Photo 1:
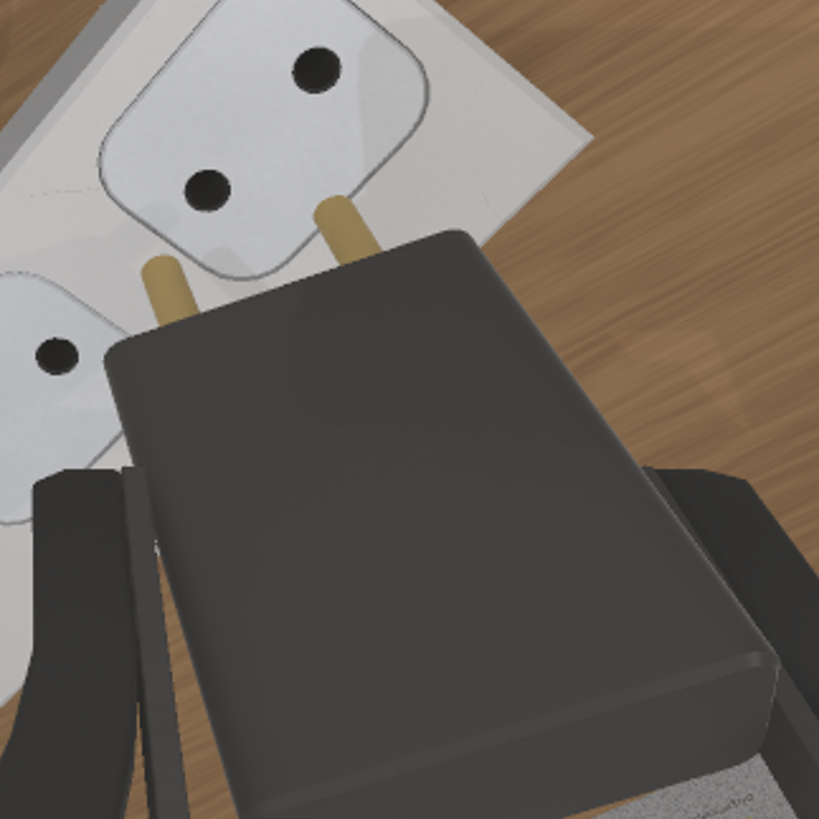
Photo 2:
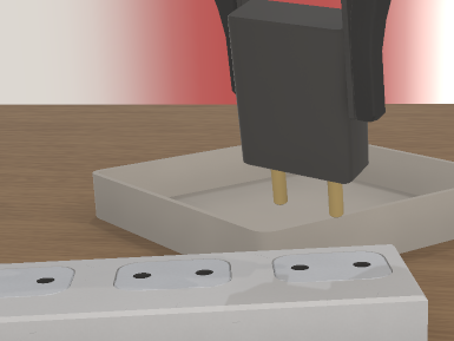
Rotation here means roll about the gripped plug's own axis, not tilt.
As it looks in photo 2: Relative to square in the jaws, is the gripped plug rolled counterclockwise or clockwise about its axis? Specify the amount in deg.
Counterclockwise, 17 degrees
